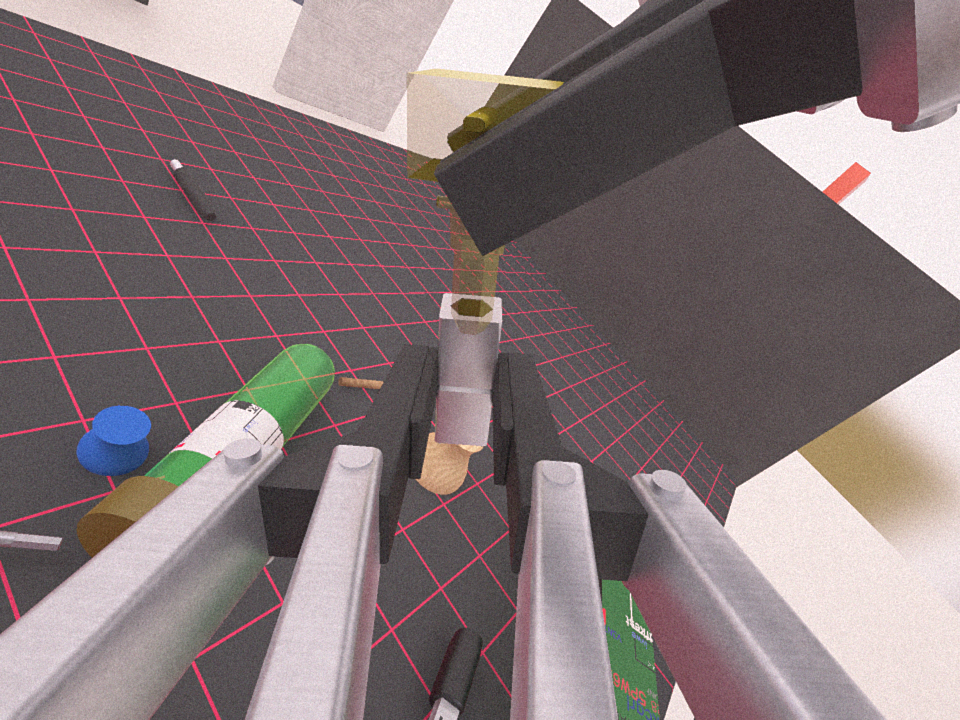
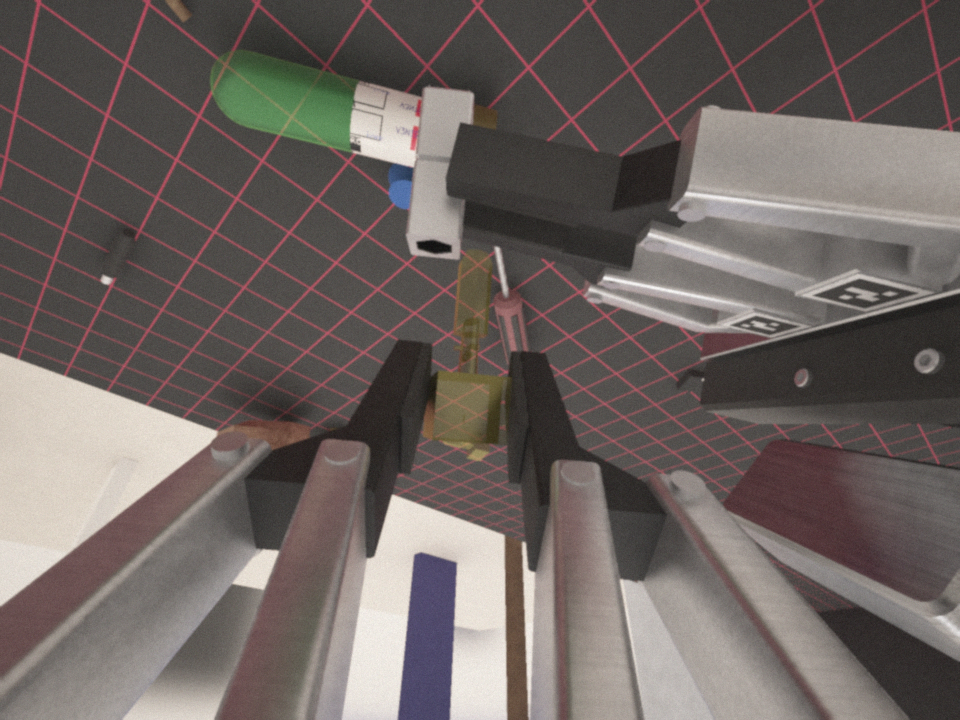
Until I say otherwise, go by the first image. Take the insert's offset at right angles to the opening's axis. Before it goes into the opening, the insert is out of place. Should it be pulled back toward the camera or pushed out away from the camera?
Pushed out

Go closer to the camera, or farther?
Farther.

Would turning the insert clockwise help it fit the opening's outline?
No.
